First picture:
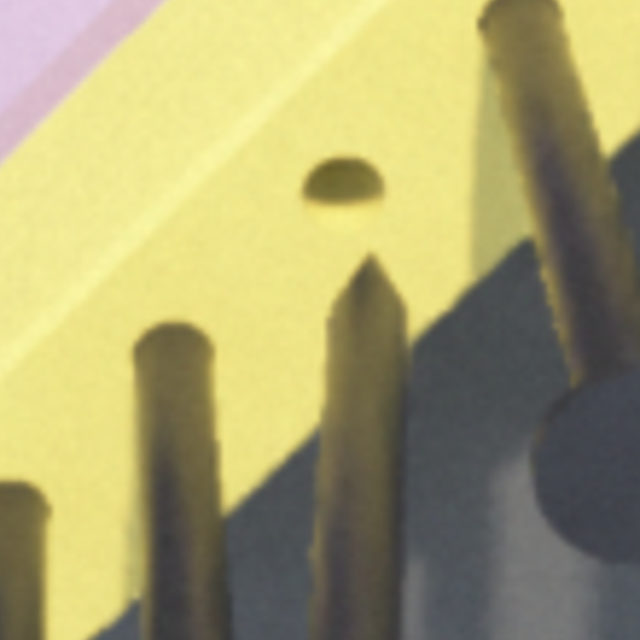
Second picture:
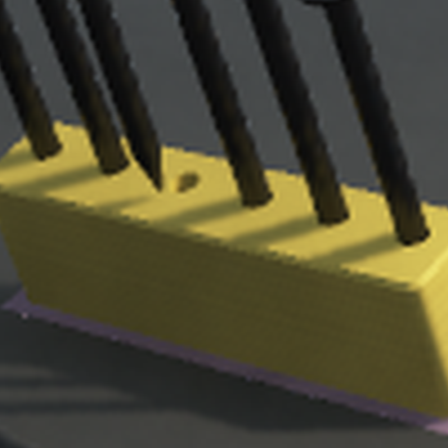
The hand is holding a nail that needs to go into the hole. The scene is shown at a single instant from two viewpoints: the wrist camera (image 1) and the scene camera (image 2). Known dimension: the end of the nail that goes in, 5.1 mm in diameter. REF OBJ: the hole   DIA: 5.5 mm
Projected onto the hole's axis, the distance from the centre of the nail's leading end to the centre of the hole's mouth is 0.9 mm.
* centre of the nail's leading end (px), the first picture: [371, 255]
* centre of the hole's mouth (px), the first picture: [343, 193]
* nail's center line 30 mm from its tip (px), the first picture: [360, 529]
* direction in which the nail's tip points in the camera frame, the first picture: [0.01, -0.46, 0.89]
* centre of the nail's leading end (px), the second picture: [160, 191]
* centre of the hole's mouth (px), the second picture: [184, 182]
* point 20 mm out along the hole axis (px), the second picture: [149, 86]
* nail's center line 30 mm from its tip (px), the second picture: [106, 36]
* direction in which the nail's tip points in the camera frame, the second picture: [0.31, 0.85, 0.42]
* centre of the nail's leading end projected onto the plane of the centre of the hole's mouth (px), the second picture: [162, 195]
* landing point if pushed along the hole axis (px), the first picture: [370, 249]
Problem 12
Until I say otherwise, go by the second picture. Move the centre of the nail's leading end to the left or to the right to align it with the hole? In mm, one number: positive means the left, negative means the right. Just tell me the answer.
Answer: -4
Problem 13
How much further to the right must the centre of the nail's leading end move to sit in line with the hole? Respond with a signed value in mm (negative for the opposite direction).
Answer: +4
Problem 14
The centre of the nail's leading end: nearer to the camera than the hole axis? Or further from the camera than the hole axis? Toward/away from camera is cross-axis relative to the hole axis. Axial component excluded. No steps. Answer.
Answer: nearer
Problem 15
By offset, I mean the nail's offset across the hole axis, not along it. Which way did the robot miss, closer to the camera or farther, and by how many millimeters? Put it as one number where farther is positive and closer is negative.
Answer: -1 mm
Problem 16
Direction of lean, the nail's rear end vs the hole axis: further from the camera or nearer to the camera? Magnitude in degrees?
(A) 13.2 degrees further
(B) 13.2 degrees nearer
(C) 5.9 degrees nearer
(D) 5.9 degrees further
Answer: D
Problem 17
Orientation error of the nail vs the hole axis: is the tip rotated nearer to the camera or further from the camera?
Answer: nearer
